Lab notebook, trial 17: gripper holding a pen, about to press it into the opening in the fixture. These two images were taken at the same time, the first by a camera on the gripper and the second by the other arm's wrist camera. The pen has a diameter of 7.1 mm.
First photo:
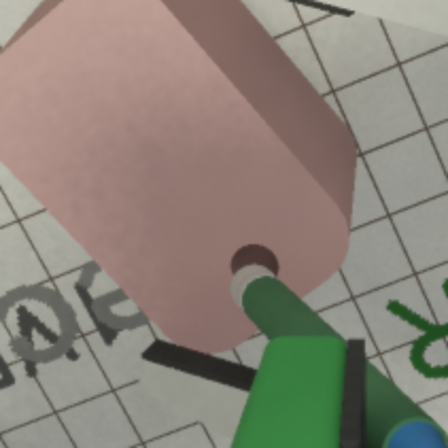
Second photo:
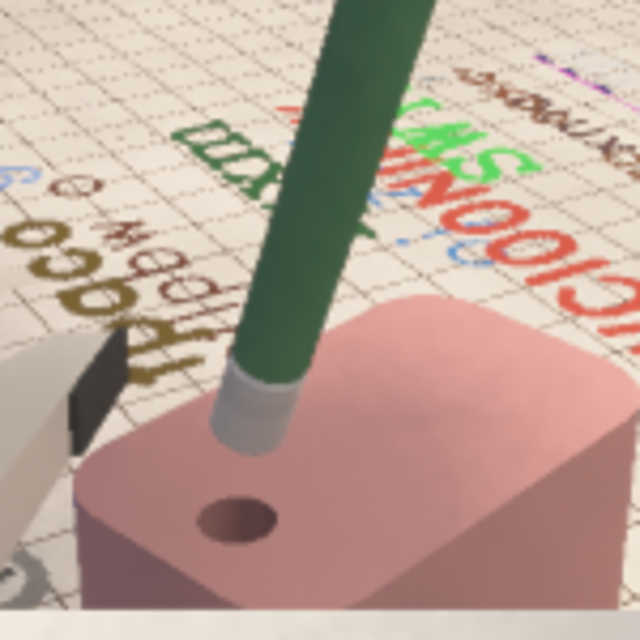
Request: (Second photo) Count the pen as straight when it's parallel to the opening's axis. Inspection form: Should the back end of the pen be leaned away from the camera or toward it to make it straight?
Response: The back end should be leaned 15.6° away from the camera.
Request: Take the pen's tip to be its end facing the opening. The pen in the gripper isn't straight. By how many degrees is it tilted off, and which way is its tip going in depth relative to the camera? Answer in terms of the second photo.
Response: 15.6°, tip away from the camera
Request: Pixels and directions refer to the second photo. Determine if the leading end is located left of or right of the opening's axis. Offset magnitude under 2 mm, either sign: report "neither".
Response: neither
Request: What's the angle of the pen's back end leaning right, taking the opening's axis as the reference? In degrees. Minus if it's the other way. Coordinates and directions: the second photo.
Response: +12.8
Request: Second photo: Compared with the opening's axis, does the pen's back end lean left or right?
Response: right
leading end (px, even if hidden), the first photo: (252, 286)
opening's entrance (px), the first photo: (254, 266)
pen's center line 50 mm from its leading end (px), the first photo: (329, 363)
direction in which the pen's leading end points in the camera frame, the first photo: [-0.27, -0.24, 0.93]
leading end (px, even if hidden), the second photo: (245, 432)
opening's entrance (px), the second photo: (237, 519)
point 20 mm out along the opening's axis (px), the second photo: (233, 335)
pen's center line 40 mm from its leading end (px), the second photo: (357, 88)
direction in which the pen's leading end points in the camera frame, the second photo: [-0.28, 0.72, 0.63]
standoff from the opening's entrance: 10 mm
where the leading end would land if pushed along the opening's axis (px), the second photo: (247, 522)
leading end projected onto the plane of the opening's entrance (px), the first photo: (257, 261)
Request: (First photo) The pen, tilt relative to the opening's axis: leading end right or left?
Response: left
